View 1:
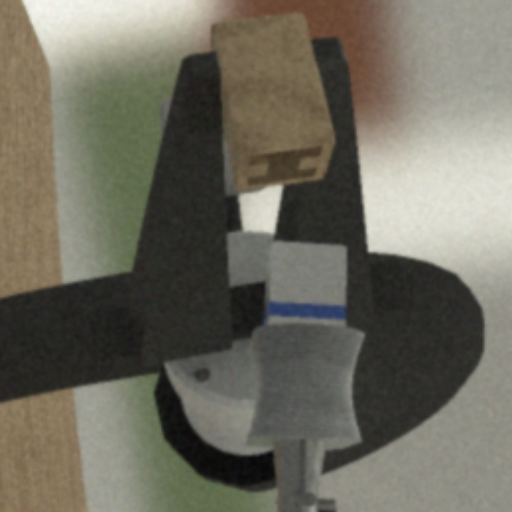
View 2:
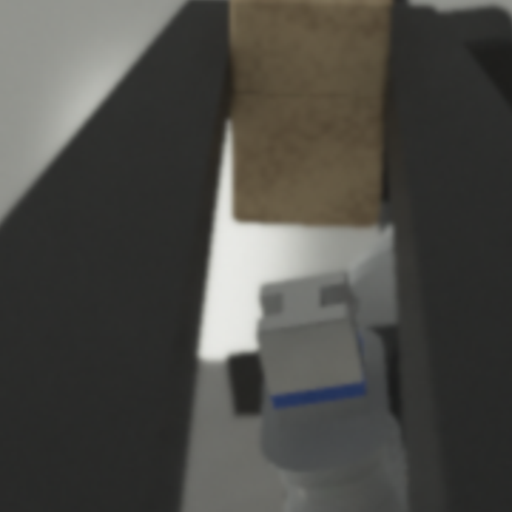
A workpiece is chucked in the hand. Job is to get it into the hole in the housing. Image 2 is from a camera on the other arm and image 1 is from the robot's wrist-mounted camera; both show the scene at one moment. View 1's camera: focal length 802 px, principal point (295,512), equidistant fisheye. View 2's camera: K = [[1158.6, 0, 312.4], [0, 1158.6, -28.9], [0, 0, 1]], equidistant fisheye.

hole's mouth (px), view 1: (283,166)
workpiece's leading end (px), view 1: (305,253)
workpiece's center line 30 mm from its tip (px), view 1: (298,458)
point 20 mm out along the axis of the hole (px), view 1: (309,286)
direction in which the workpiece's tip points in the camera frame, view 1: [0.03, -1.00, -0.02]
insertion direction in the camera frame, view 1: [-0.19, -0.98, 0.00]
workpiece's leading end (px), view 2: (301,299)
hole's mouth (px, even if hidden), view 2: (305,191)
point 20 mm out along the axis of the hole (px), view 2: (300,342)
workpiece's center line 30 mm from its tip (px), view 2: (348,491)
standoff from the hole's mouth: 16 mm
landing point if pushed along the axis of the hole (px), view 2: (305,181)
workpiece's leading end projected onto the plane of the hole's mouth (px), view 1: (284,160)
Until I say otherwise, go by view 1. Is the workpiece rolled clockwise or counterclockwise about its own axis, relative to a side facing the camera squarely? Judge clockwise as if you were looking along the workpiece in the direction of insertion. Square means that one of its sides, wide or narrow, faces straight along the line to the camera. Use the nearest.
clockwise
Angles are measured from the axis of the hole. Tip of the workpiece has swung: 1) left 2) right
2
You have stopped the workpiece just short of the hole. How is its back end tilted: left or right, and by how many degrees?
Left, 13.0°
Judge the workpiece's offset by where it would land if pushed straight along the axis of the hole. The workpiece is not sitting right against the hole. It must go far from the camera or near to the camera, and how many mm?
Far from the camera, by 2 mm.
